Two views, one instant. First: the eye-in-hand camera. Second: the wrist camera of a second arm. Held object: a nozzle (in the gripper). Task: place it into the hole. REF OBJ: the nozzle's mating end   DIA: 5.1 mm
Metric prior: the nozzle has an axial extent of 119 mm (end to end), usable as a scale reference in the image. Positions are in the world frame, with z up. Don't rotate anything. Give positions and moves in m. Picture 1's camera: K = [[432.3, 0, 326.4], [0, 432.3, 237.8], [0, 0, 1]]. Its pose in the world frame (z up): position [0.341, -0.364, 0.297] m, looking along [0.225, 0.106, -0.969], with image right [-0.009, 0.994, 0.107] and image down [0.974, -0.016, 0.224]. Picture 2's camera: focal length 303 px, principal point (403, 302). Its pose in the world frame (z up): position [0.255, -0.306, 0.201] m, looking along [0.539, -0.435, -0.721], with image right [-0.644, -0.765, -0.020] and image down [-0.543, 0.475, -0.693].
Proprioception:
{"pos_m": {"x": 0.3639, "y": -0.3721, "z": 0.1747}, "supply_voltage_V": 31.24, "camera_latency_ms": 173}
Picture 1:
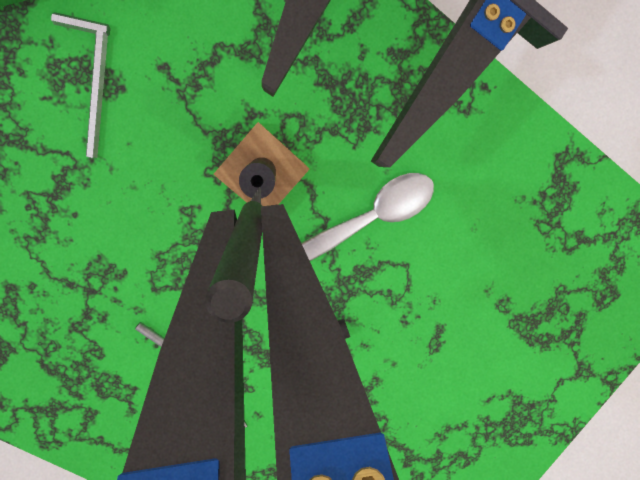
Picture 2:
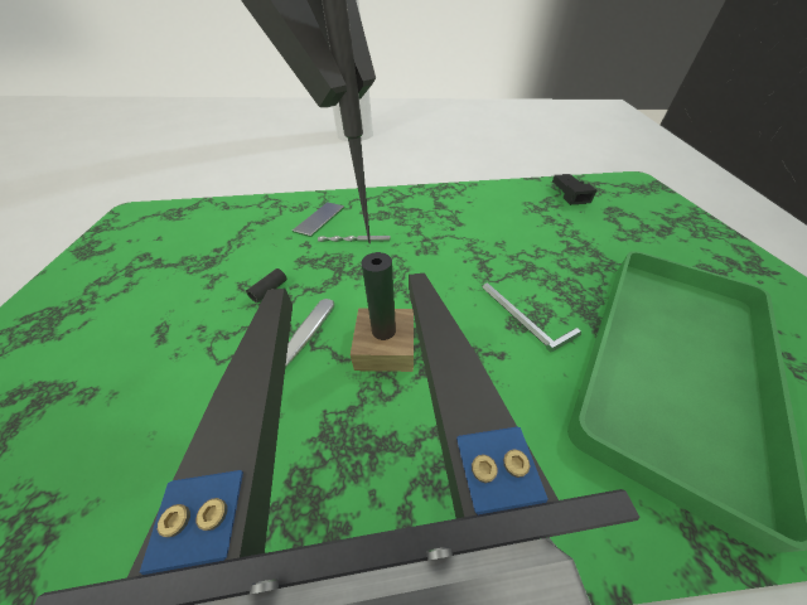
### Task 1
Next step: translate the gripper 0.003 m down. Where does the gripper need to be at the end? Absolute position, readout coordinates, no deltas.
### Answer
{"x": 0.3639, "y": -0.3721, "z": 0.1717}
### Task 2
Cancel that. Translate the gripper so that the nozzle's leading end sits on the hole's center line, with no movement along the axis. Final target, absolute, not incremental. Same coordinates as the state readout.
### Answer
{"x": 0.3618, "y": -0.3736, "z": 0.1747}
